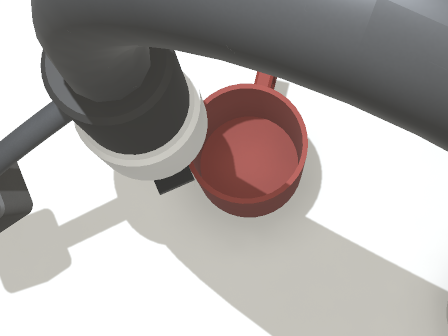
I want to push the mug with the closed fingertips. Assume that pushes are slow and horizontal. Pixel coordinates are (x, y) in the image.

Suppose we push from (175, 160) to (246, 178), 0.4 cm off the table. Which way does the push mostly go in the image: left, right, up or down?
right

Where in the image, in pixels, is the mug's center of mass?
(250, 148)

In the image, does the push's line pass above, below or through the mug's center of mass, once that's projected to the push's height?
Below it

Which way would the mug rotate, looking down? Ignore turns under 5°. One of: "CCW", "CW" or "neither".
CCW
